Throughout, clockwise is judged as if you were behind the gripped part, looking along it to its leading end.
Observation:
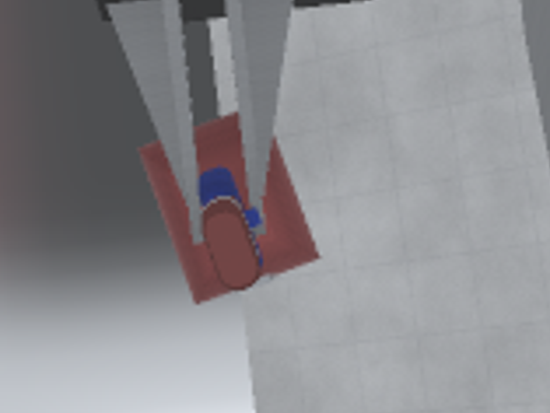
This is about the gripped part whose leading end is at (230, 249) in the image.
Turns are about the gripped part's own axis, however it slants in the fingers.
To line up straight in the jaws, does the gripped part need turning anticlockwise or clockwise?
Anticlockwise
